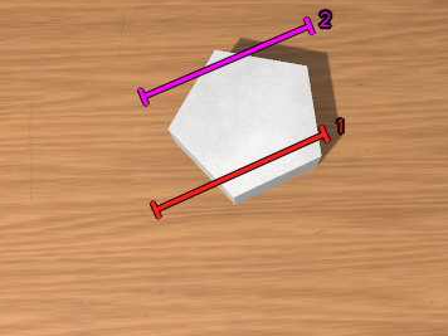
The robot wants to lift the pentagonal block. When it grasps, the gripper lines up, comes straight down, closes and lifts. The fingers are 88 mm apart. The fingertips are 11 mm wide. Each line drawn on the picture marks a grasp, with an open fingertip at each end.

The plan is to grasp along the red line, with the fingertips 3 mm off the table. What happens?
It's held firmly, and lifts cleanly.
